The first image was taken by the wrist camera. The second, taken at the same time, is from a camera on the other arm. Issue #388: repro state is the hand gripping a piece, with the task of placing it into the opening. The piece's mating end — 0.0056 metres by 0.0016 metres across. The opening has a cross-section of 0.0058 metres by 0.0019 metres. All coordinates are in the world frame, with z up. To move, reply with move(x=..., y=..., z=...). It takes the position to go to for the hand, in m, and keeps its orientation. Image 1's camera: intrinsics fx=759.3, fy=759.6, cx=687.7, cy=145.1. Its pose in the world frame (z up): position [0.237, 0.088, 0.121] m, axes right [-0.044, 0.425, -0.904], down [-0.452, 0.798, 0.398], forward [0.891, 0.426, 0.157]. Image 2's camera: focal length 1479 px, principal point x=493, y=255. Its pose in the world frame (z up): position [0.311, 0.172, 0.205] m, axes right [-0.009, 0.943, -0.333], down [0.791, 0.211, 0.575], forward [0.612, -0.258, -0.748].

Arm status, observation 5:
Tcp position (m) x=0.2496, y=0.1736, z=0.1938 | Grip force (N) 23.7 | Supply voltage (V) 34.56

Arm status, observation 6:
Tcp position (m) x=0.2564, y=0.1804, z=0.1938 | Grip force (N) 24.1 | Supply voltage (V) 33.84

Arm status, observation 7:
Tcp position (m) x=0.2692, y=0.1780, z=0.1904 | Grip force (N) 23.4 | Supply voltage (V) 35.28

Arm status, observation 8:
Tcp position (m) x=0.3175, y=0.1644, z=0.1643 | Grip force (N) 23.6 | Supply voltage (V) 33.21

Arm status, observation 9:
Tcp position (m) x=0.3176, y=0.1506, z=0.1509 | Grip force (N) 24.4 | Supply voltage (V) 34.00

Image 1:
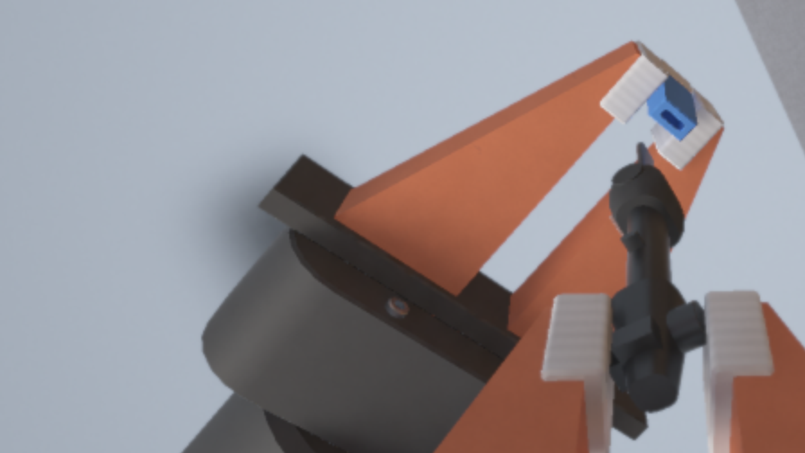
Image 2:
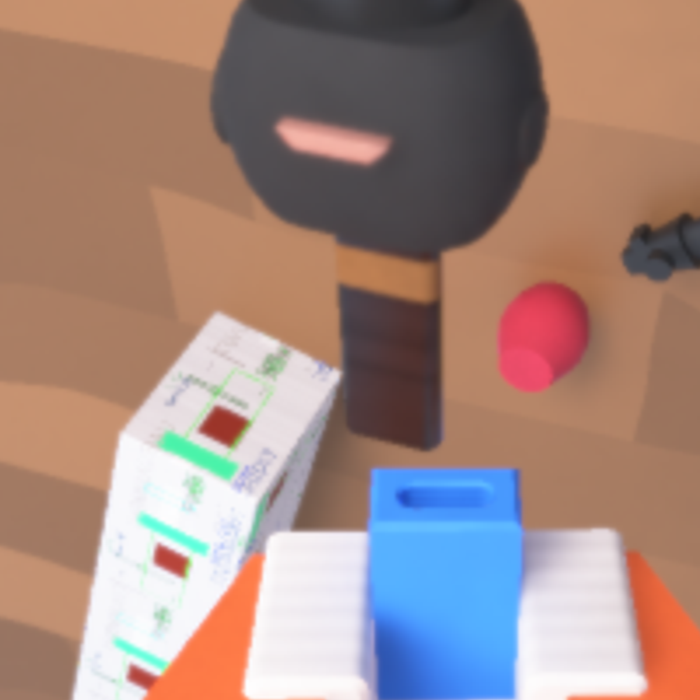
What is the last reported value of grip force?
24.4 N
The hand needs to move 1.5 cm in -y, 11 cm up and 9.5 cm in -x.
move(x=0.2226, y=0.1356, z=0.2609)
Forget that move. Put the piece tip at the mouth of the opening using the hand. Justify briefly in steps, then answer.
Now at x=0.3176, y=0.1506, z=0.1509
Move by x=0.0106, y=0.0007, z=-0.0060
x: 0.3176 + 0.0106 = 0.3282
y: 0.1506 + 0.0007 = 0.1513
z: 0.1509 - 0.0060 = 0.1449
Final answer: move(x=0.3282, y=0.1513, z=0.1449)
